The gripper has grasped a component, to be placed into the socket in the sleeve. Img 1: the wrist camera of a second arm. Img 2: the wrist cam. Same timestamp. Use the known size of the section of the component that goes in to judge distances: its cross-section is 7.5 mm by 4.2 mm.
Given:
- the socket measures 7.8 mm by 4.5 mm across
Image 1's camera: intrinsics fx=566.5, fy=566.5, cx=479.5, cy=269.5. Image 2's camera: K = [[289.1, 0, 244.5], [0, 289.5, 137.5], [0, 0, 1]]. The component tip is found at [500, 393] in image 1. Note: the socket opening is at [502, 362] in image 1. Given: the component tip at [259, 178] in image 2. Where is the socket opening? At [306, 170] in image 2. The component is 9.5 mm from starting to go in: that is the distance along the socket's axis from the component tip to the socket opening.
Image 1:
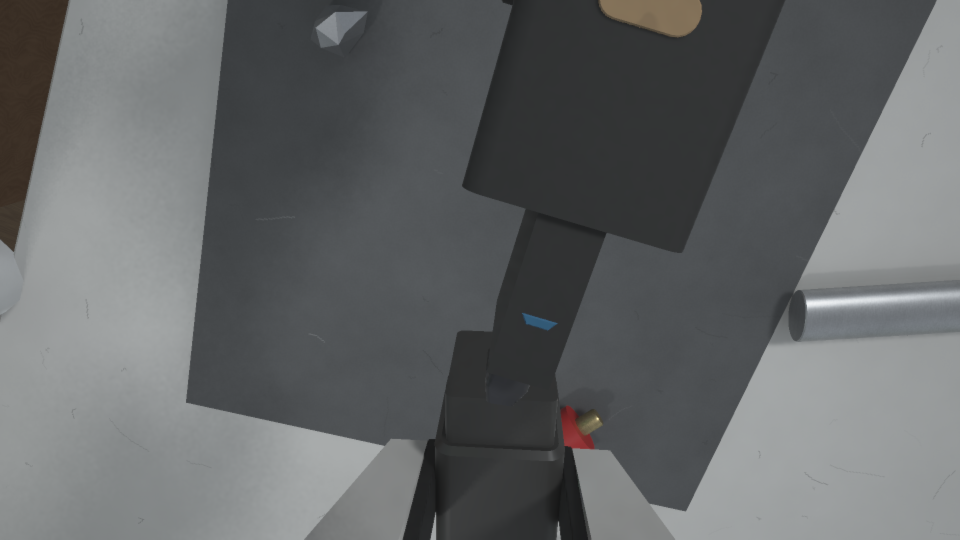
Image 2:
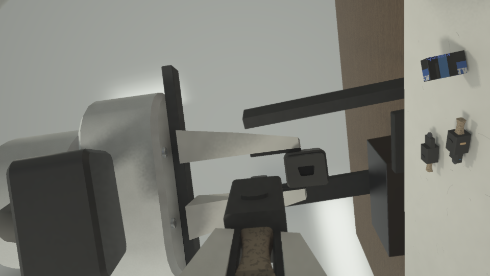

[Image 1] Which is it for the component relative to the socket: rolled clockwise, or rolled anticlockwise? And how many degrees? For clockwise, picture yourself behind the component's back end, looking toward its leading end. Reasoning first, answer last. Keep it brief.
Across its leading end, its midline runs from [487, 389] to [513, 397]
Matched to the socket, that would run from [487, 389] to [513, 396]
So it's rolled about 2° clockwise
So: Clockwise, 2°

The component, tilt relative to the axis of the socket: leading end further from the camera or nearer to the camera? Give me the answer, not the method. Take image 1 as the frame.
Nearer

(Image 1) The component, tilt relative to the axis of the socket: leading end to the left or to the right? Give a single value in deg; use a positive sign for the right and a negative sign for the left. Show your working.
Leading end at [500, 393]
30 mm back along its center line: [601, 94]
If it were straight, that would be at [512, 81]
The difference has a component of 91.3 px to the right
At about 12.13 px/mm, that's 91.3 / 12.13 = 7.5 mm
Its back end leans asin(7.5 / 30) = 14° that way, so its leading end points to the left
So: -14

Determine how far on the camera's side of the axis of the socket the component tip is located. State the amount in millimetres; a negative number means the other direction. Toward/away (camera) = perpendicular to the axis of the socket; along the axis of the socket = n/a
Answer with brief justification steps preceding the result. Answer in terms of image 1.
Leading end at [500, 393], socket at [502, 362]
Gap along the axis ≈ 9.5 mm
Pushed straight in, it lands at [497, 467]
Its miss has a component of 103.4 px nearer to the camera
Scale that way ≈ 4.84 px/mm
Offset = 103.4 / 4.84 = 21.4 mm
So: 21.4
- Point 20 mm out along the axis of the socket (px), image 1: [507, 228]
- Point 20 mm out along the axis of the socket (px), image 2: [308, 177]
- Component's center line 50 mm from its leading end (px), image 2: [256, 246]
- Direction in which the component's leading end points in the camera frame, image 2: [0.06, -0.25, 0.97]
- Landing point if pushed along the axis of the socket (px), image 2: [261, 175]

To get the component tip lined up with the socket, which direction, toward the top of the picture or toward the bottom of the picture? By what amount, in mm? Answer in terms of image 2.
Up, 2.7 mm

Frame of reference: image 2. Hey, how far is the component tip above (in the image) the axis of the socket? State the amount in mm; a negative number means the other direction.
-2.7
